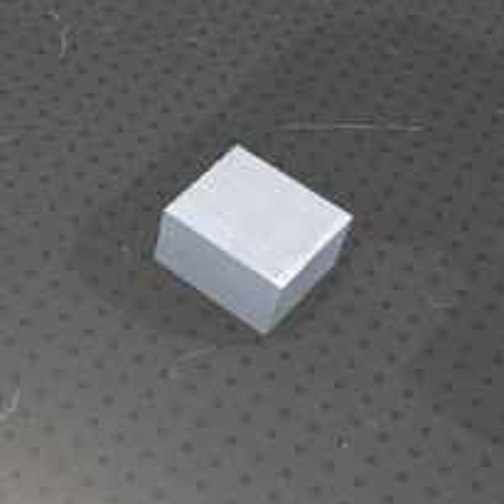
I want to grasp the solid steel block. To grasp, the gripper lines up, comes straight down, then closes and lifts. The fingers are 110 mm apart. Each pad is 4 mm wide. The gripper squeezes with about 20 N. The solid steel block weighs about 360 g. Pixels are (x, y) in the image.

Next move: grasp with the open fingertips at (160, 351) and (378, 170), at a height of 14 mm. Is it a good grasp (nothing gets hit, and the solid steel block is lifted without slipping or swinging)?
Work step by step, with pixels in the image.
Way in: clear.
The fingers overlap it by 11 mm from their tips.
Width at the pads: 39 mm
Once gripped, the pads press on it head-on.
Weight: about 360 g
Center of mass: (250, 238), 10 mm horizontally from the middle of where it's gripped
The pads can hold that.
Answer: Yes.
